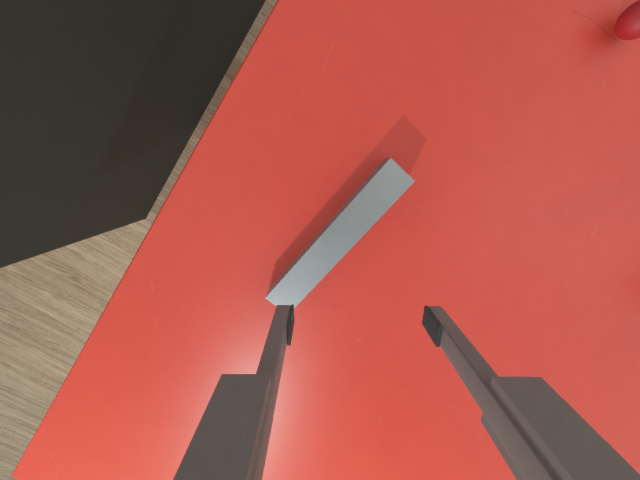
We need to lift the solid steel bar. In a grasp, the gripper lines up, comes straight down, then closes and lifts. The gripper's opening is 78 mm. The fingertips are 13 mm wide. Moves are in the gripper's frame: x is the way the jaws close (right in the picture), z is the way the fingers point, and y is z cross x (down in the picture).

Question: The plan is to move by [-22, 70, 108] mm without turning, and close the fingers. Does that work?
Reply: No

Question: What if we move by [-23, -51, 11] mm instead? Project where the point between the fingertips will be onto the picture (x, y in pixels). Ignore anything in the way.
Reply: [320, 227]

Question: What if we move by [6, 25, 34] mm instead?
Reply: [357, 316]

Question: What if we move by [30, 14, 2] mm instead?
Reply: [404, 331]
